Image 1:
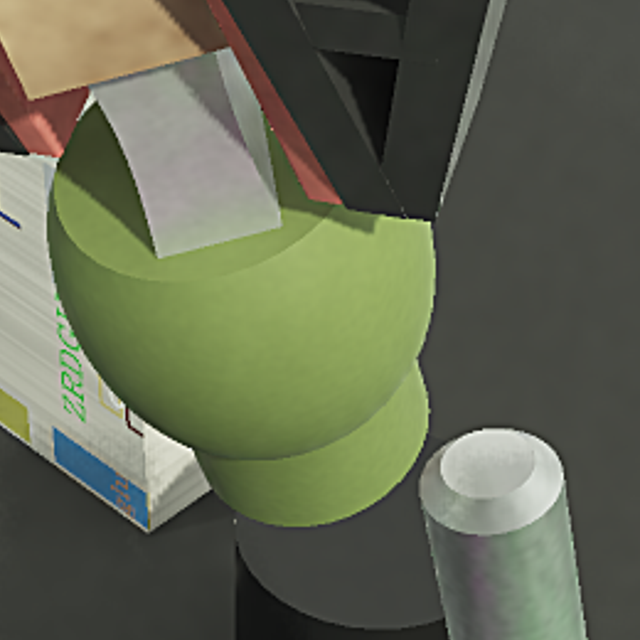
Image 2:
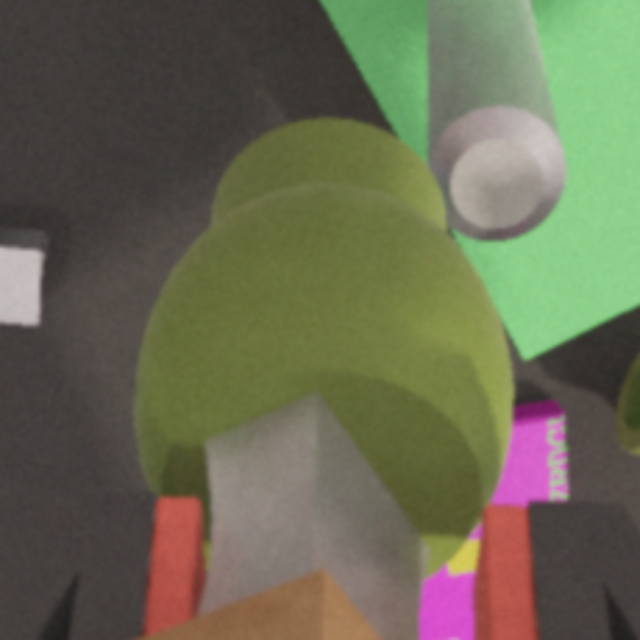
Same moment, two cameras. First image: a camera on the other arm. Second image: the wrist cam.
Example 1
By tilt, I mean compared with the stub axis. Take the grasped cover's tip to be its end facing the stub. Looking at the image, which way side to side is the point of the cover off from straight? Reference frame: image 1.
Right
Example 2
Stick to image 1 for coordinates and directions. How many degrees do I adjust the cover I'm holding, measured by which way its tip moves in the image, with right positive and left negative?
-4°
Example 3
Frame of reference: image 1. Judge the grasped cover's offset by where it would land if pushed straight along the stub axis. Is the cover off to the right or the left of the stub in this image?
The left
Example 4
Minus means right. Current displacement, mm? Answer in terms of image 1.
11.0 mm
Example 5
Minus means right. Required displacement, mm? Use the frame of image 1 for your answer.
-11.0 mm
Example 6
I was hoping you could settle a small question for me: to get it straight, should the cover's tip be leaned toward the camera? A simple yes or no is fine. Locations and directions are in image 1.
Yes
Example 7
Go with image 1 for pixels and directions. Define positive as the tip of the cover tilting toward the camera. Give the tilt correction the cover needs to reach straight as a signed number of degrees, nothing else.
11
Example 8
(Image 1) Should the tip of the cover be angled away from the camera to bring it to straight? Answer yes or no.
no
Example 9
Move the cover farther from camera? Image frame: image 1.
No
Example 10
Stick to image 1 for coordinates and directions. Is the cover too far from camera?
Yes
